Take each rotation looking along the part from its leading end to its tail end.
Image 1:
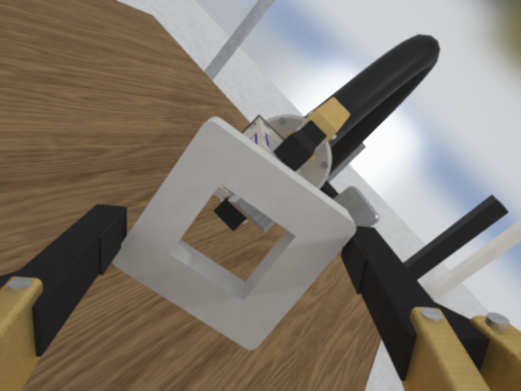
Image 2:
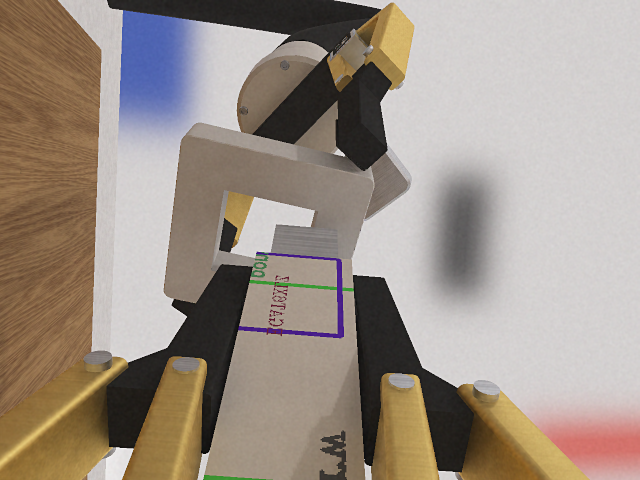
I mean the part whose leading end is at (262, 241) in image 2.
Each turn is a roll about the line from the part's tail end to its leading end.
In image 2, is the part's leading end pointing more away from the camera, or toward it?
toward
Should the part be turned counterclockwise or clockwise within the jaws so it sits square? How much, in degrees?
clockwise, 31 degrees
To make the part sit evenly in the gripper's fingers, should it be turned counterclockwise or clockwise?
clockwise
